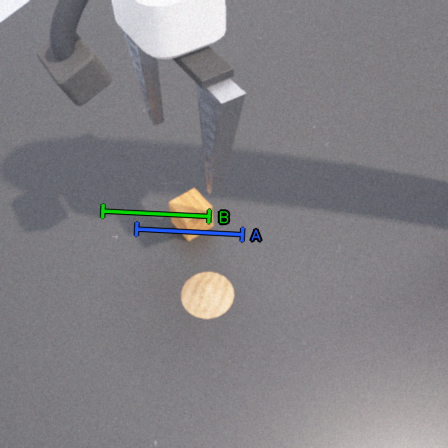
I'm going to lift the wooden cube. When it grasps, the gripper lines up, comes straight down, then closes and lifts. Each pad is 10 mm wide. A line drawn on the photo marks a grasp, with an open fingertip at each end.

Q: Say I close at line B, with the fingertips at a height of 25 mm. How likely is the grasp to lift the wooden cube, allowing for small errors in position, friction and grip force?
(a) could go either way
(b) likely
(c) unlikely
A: c
